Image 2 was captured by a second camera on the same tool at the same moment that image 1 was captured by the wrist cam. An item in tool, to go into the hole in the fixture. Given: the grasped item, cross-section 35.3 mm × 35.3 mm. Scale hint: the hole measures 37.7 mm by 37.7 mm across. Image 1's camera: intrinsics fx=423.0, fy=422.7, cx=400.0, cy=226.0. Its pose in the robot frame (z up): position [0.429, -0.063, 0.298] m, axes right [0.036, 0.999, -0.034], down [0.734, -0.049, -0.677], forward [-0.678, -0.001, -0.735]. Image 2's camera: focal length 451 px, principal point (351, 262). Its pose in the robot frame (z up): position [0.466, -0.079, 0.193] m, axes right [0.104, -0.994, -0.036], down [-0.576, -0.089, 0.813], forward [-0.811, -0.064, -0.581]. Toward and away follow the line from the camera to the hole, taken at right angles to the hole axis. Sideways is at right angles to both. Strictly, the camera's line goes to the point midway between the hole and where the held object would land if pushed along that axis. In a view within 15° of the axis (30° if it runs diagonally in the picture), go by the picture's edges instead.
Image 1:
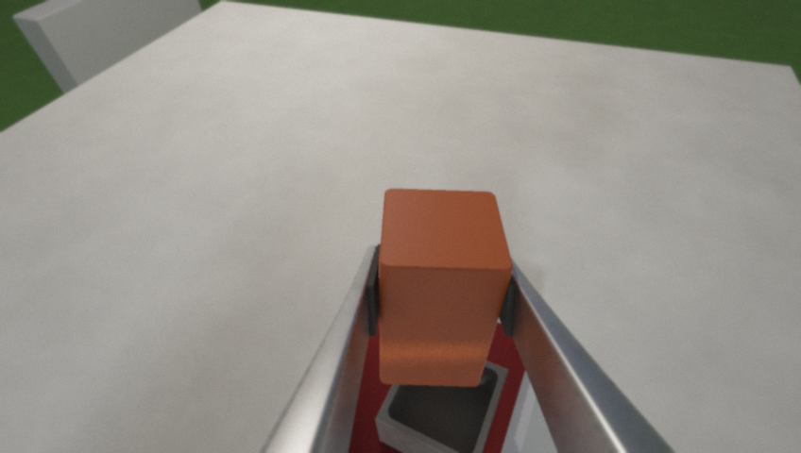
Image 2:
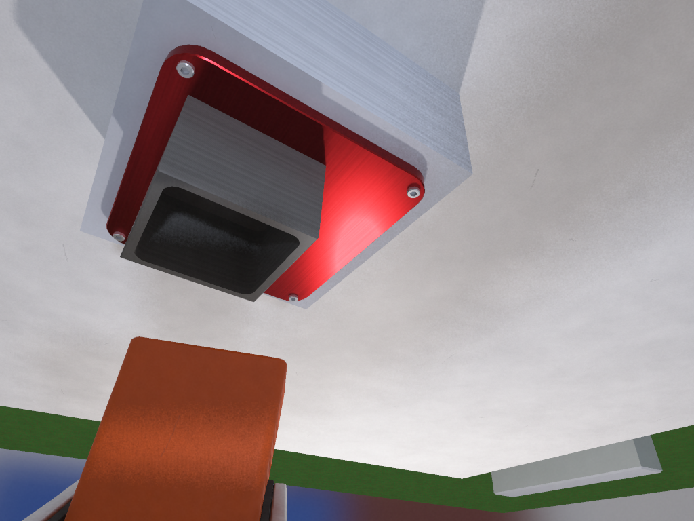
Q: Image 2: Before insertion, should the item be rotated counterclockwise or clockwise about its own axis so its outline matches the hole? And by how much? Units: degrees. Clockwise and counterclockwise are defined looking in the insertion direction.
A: Clockwise, 25 degrees
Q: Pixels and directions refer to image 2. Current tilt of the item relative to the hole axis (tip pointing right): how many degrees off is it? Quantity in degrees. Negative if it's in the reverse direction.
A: 2
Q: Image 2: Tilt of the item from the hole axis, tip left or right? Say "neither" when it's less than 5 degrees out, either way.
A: neither
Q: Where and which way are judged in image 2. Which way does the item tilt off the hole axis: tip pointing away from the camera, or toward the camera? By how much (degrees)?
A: Toward, 7 degrees
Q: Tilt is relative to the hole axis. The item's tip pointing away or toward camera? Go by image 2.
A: toward
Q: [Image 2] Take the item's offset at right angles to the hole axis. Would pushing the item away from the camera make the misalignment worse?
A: Yes
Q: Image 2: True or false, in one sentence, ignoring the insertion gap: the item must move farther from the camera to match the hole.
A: False, it must not move farther from the camera.
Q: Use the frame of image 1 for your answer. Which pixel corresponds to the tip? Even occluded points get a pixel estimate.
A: (428, 342)
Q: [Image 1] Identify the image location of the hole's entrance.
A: (444, 393)
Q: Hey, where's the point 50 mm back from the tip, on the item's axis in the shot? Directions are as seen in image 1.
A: (440, 247)
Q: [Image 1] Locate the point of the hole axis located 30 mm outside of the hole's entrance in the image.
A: (447, 362)
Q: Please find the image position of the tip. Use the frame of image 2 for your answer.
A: (218, 367)
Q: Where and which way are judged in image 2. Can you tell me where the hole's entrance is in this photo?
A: (214, 248)
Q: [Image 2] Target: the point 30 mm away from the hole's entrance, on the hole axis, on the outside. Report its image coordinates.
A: (189, 345)
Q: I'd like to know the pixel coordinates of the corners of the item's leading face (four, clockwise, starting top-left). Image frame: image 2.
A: (133, 335), (285, 359), (282, 392), (165, 375)
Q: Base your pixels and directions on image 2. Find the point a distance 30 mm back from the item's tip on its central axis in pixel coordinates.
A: (183, 498)
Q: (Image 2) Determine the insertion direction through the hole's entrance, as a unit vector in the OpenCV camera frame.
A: [0.04, -0.81, 0.58]
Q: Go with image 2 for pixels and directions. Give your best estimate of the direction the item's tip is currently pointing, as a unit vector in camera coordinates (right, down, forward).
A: [0.11, -0.86, 0.49]
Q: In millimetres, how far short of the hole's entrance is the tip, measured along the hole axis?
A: 32.5 mm
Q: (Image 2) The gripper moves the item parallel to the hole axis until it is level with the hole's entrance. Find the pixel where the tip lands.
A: (240, 264)
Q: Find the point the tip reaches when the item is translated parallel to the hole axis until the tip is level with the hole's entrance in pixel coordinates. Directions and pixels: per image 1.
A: (427, 378)
